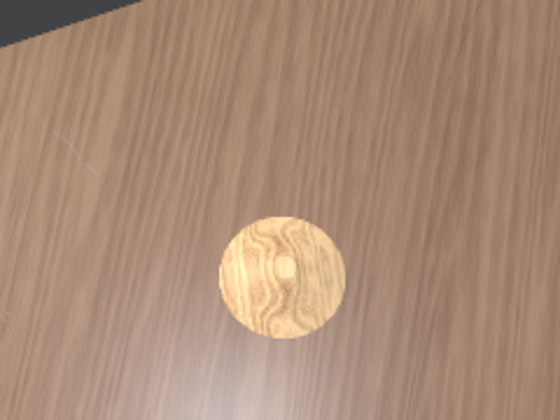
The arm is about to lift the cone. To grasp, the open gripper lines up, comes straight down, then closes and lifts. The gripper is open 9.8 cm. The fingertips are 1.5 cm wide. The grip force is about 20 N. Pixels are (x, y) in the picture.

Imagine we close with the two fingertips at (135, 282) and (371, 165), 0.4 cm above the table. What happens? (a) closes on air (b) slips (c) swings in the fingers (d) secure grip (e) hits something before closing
b
